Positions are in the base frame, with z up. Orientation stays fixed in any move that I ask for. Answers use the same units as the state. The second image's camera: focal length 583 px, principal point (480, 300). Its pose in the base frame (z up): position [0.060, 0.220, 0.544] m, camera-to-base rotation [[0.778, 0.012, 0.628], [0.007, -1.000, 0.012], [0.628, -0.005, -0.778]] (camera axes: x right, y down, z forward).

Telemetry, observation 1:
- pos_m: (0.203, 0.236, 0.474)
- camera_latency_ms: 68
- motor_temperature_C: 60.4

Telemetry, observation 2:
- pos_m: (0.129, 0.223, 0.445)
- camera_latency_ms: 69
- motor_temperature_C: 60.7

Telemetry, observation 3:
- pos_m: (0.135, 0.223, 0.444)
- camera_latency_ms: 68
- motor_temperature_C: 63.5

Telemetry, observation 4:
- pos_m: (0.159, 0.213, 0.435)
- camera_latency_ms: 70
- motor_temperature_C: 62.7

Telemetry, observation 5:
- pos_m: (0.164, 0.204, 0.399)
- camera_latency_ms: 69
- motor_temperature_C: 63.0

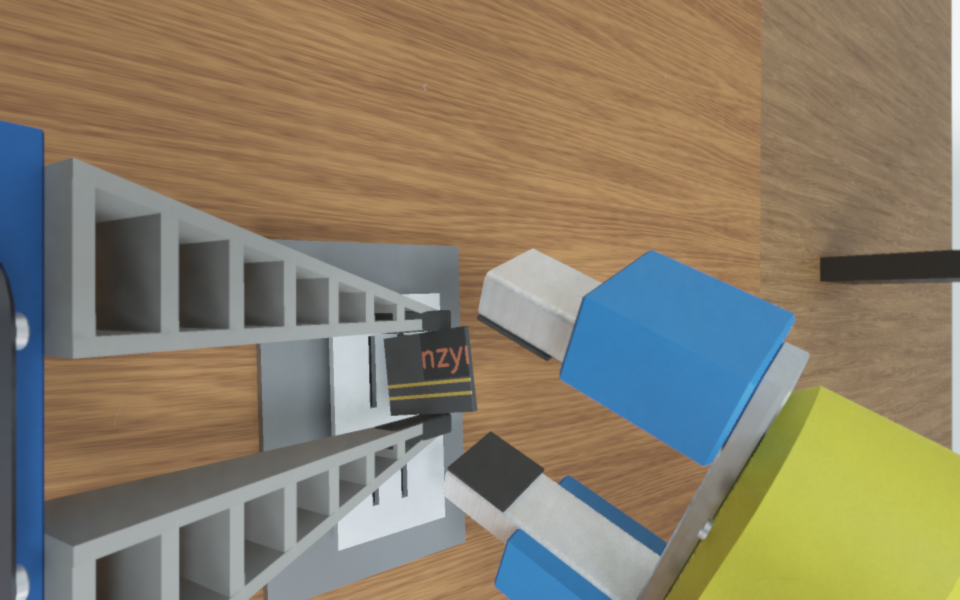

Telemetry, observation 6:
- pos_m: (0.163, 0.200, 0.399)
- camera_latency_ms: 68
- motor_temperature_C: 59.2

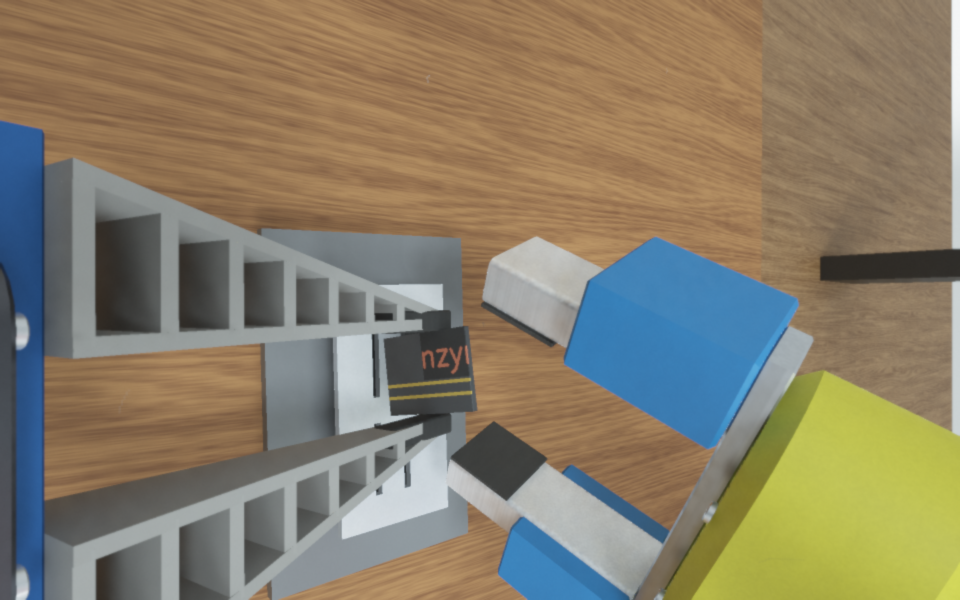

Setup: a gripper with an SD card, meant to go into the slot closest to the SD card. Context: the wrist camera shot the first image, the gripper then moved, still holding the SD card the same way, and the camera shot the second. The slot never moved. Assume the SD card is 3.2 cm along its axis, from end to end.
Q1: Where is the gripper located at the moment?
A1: (0.163, 0.200, 0.399)

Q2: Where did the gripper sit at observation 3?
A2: (0.135, 0.223, 0.444)

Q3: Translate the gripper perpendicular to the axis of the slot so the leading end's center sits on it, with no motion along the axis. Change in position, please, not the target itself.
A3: (0.005, 0.003, 0.000)
